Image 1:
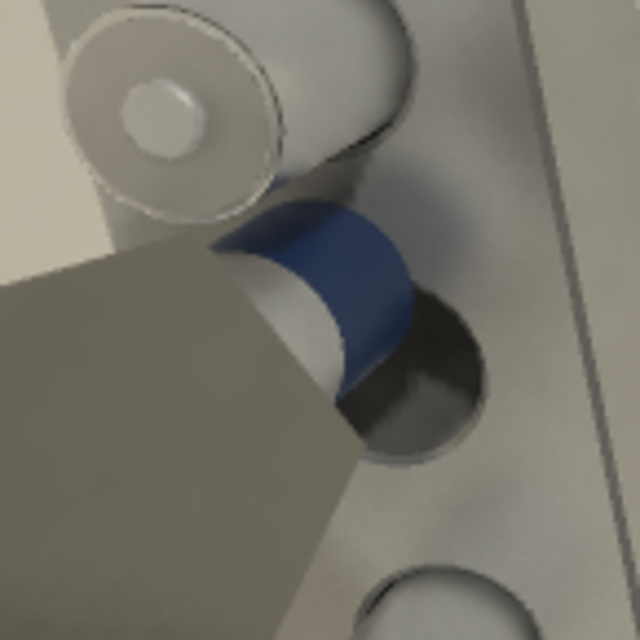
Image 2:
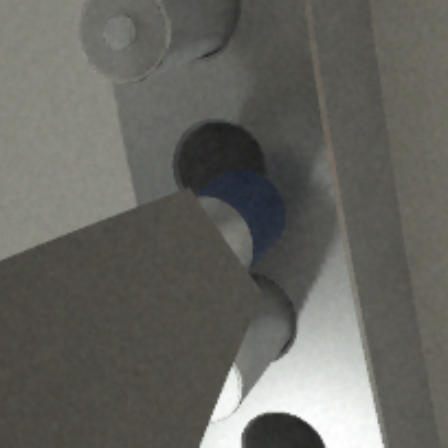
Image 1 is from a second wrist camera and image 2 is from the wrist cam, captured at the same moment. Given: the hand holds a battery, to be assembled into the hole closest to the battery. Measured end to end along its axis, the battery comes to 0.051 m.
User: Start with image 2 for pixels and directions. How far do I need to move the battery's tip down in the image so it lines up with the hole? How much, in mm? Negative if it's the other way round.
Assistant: -7.1
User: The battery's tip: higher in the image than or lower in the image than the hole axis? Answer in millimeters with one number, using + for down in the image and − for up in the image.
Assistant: 7.1
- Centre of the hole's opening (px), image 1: [383, 371]
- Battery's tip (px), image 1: [323, 286]
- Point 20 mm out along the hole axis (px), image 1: [284, 462]
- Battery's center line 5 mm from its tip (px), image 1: [299, 305]
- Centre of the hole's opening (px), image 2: [219, 169]
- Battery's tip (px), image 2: [244, 212]
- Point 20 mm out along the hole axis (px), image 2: [166, 206]
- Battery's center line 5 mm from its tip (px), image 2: [233, 222]
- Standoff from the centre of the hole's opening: 0.2 mm
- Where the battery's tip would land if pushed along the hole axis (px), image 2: [245, 212]
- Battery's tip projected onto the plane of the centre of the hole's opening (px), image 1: [324, 286]
